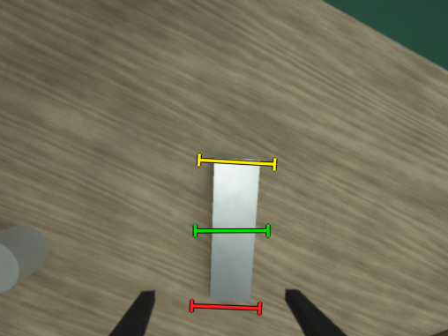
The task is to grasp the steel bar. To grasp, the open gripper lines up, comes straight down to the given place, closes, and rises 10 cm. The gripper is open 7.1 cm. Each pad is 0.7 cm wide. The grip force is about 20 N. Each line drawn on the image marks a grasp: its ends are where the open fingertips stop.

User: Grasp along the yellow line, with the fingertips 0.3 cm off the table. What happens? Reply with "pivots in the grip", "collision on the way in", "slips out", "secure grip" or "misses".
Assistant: pivots in the grip
